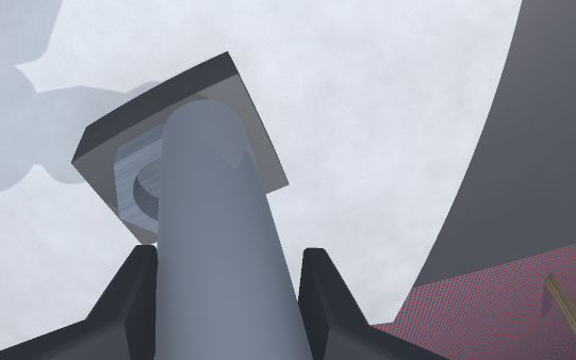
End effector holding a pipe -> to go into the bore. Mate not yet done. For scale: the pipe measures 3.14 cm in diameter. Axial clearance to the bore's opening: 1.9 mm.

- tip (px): (203, 137)
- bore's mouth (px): (174, 191)
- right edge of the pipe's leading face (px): (244, 135)
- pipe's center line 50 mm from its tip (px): (214, 218)
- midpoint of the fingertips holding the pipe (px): (229, 289)
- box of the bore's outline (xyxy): [132, 155, 215, 222]
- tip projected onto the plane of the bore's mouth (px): (203, 134)
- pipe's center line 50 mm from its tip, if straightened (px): (214, 218)

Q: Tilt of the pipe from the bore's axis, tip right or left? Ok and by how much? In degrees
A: 0°

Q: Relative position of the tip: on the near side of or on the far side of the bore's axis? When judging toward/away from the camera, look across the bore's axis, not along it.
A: near side

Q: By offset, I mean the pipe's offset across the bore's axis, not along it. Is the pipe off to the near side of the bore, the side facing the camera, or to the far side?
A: near

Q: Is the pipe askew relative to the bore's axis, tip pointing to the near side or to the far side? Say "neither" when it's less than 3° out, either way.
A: neither
